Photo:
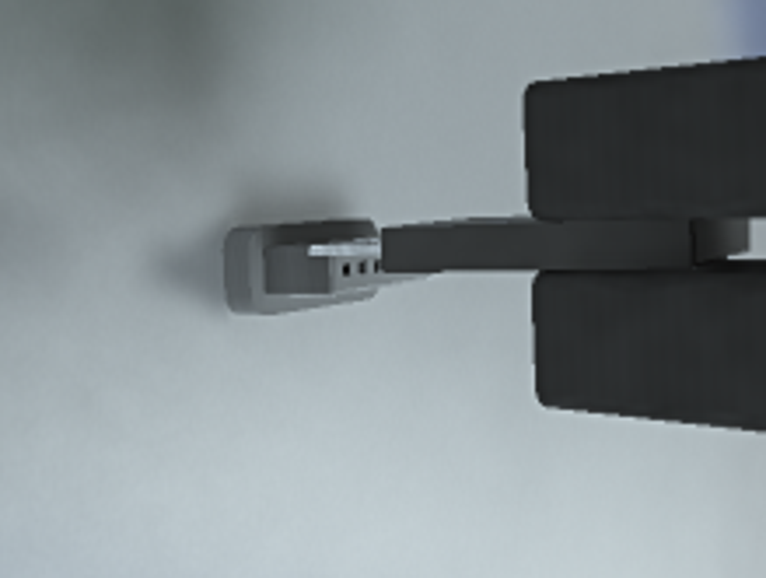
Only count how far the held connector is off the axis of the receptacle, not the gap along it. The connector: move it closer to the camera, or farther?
Farther
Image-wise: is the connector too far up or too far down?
Too far up
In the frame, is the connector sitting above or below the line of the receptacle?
Above
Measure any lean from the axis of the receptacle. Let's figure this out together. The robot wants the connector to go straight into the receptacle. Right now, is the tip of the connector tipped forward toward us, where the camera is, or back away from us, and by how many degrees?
Forward toward us, 6 degrees.
